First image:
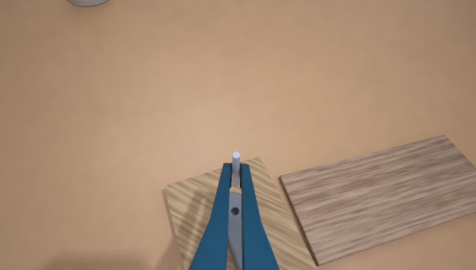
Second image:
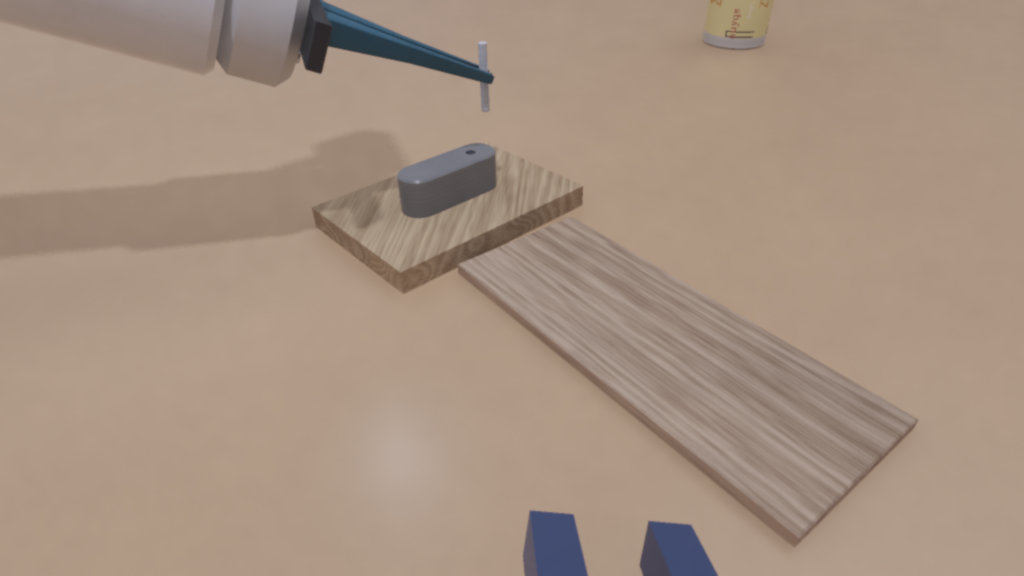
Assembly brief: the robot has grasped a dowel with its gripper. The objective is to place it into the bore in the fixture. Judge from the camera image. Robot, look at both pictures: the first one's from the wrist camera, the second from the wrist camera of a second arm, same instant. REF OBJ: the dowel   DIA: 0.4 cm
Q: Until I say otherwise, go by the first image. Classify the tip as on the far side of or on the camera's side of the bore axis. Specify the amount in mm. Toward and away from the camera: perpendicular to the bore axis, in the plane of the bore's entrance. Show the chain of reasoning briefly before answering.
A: The first image: tip at [235, 184], bore at [235, 211]
The second image: tip at [485, 111], bore at [470, 152]
Let g be the gap along the axis, d the offset away from the first image's camera, and s the offset to the right in the first image
s ≈ -1.5 mm
In the first image it looks 15.0 mm out along the axis: 0.36 g + 0.93 d + 0.01 s = 15.0
In the second image it looks 19.0 mm out along the axis: 0.91 g + 0.08 d - 0.4 s = 19.0
Solving: g = 19.5 mm, d = 8.6 mm
Final answer: 8.6 mm to the far side
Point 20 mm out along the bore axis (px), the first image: [236, 197]
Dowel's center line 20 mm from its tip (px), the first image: [235, 166]
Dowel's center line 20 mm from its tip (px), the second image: [483, 68]
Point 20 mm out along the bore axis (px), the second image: [468, 112]
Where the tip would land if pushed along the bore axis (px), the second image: [487, 148]
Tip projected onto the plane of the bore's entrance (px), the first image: [234, 197]
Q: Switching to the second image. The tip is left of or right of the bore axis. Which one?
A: Right
